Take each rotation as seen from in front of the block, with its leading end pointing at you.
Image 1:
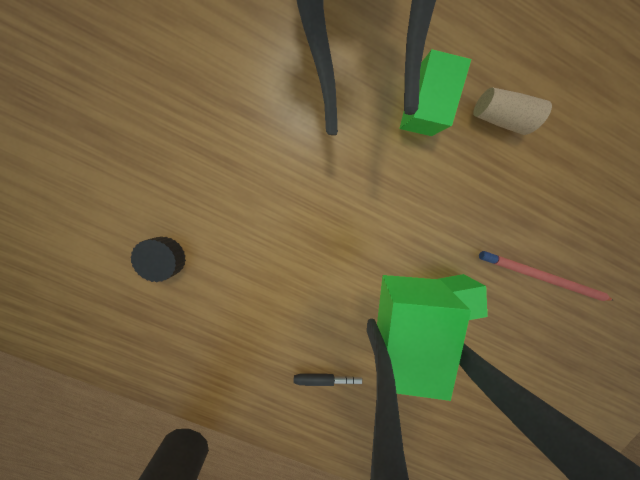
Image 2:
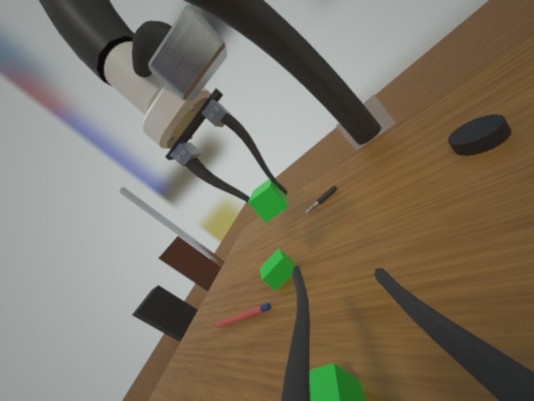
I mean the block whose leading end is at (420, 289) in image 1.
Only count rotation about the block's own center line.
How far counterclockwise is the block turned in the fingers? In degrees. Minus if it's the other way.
-8
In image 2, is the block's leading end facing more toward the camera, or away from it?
toward
